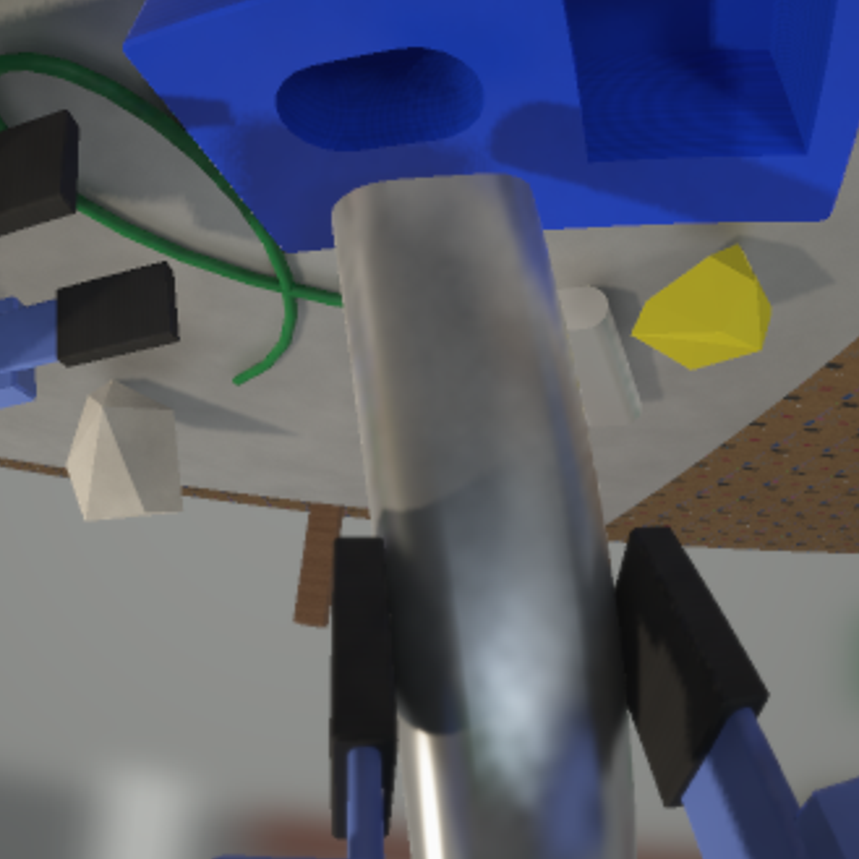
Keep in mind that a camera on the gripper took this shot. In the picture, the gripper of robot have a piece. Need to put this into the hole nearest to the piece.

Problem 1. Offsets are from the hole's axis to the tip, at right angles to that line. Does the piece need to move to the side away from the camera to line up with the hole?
No
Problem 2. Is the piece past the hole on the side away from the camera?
Yes
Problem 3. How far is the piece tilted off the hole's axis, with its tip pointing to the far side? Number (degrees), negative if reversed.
-6.4
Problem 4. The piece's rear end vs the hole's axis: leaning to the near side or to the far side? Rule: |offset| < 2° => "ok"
far side
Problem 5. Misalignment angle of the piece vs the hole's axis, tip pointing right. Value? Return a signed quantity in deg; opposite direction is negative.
-14.2
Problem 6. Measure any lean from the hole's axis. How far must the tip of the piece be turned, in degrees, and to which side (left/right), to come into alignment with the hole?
14.2 degrees, right
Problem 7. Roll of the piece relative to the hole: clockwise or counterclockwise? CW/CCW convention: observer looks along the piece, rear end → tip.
clockwise
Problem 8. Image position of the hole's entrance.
(377, 103)
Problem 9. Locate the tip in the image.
(433, 207)
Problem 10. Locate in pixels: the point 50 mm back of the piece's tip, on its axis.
(487, 508)
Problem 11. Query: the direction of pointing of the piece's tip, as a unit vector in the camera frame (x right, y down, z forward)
[-0.12, -0.96, 0.25]
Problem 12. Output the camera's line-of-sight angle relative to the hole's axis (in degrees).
44.5°
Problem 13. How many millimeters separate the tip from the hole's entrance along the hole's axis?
21 mm
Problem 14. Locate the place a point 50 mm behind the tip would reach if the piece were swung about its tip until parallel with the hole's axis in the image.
(406, 503)
